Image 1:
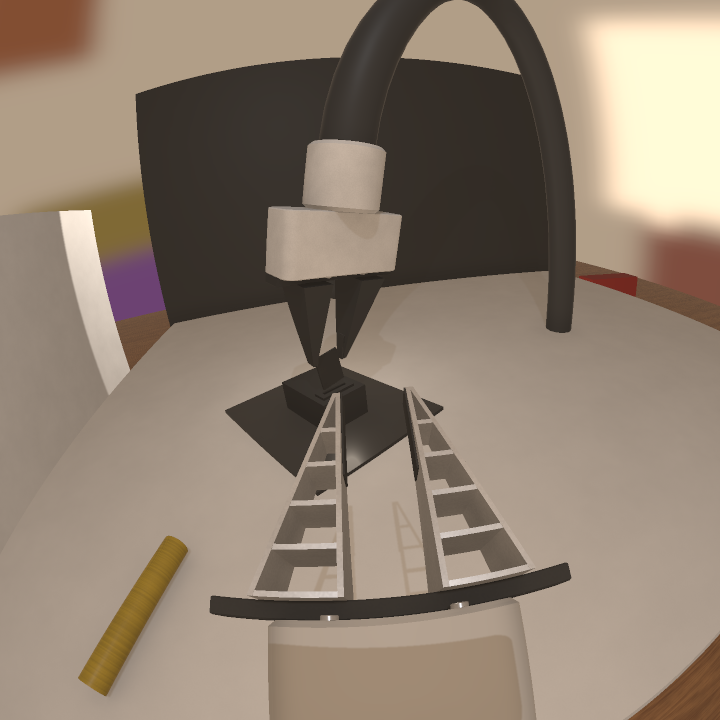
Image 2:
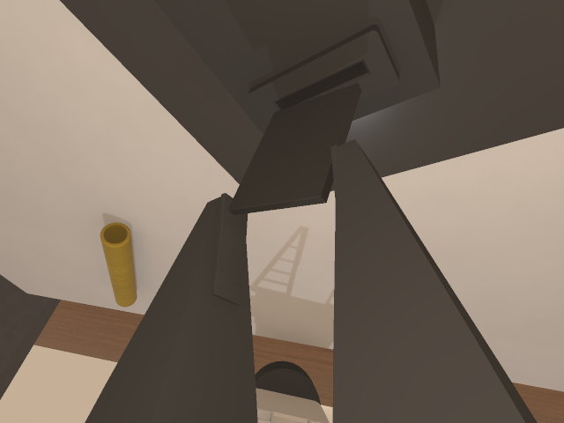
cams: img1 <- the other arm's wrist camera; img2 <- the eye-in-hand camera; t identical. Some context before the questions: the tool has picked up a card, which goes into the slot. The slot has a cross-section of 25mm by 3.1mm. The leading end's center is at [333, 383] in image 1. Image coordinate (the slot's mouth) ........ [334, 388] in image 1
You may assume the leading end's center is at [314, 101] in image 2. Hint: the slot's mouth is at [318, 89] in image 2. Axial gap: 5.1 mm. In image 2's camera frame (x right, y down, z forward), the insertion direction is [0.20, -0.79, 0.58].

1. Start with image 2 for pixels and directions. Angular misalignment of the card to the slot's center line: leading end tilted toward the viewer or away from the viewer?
Toward
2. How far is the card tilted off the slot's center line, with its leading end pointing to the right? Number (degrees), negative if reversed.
+6
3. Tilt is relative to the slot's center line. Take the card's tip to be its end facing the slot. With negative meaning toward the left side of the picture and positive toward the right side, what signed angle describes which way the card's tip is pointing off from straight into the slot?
+6°
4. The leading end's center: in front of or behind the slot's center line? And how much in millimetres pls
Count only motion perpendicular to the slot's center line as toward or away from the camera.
0.1 mm in front
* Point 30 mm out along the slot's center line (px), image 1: [330, 358]
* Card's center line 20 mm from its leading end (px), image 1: [328, 364]
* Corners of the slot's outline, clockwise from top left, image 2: [274, 103], [362, 62], [367, 73], [281, 112]
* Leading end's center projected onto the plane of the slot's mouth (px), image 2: [317, 89]
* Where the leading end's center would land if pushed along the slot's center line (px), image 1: [334, 388]
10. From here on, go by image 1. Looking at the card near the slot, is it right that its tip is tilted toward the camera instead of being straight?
No
